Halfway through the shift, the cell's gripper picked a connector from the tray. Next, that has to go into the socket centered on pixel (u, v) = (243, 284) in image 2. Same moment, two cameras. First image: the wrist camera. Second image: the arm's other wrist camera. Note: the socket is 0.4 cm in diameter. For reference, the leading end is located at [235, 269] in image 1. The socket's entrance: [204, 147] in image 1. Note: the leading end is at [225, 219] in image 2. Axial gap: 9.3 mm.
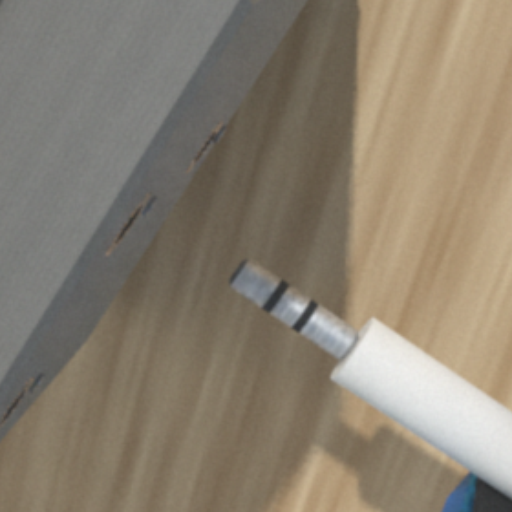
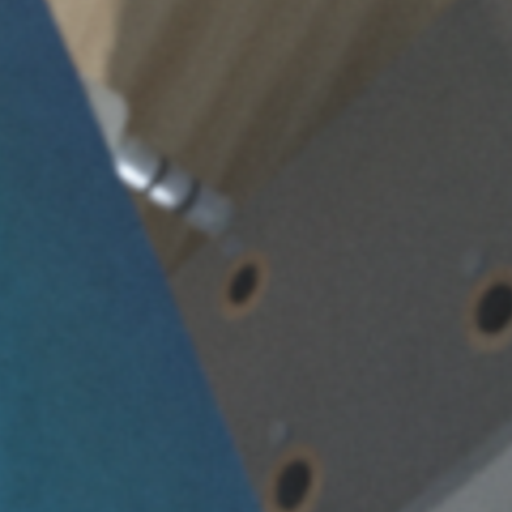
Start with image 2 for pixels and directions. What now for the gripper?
Shift the connector 3.8 mm toward the bottom of the picture and 7.6 mm away from the viewer. Then guide it straight in.
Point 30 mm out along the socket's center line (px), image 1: [451, 312]
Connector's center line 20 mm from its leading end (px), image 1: [400, 380]
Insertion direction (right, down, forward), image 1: [-0.81, -0.55, -0.20]
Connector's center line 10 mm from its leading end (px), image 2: [133, 160]
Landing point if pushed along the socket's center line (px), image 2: [308, 272]
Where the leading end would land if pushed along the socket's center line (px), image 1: [154, 216]
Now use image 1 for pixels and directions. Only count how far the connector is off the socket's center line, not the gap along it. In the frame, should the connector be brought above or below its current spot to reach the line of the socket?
Above
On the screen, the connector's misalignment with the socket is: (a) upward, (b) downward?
(b) downward
